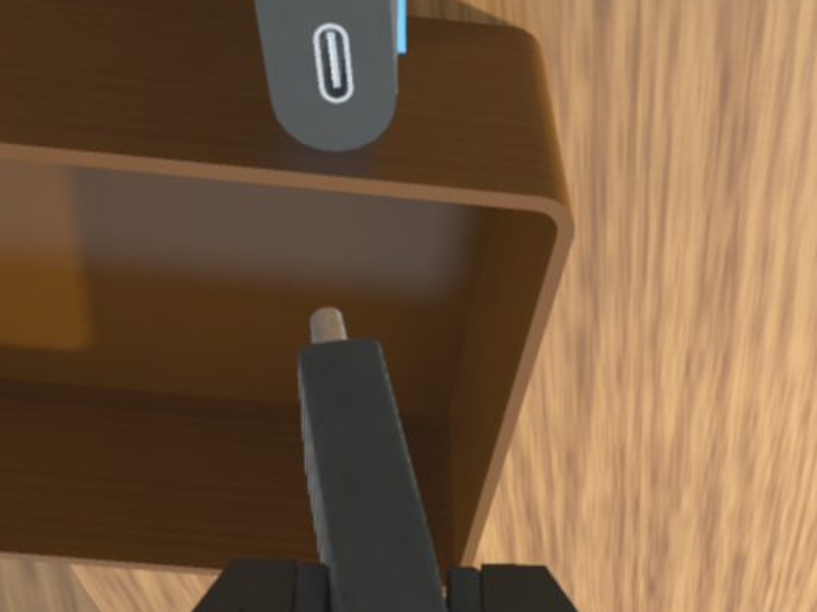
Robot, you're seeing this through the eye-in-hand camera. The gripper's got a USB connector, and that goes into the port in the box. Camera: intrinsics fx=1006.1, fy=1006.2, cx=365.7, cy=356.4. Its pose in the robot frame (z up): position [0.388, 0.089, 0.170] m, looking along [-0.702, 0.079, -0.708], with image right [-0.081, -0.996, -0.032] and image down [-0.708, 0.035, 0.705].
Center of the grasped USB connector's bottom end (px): [326, 343]
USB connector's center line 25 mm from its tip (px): [381, 607]
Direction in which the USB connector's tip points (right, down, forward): [-0.17, -0.69, 0.71]
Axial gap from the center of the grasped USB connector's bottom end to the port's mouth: 0.0428 m
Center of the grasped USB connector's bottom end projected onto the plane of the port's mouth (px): [349, 77]
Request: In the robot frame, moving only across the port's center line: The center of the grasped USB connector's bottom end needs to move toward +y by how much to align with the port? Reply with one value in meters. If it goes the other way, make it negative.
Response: 0.0016
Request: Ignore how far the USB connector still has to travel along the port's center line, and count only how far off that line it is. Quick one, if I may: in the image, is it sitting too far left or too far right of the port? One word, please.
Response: right
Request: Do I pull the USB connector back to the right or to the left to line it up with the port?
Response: left
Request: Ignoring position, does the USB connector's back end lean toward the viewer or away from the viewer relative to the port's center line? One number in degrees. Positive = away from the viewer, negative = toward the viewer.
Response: -2.0
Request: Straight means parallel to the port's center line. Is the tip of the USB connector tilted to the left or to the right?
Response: The tip is tilted to the left.
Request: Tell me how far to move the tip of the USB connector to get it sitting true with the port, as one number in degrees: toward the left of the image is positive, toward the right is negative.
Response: -11.3°
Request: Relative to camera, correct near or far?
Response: Near
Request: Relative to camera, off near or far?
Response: Far
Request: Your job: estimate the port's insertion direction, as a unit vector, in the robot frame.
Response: [0.00, 0.00, -1.00]
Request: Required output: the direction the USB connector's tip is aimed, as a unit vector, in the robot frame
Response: [0.00, 0.20, -0.98]
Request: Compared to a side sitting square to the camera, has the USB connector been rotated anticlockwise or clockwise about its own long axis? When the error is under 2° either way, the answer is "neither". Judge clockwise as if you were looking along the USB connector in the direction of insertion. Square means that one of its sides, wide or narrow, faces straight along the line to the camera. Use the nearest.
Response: Clockwise
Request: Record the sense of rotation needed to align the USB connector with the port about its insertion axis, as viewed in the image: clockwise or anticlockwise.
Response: anticlockwise
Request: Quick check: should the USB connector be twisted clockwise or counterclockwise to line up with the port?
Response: counterclockwise
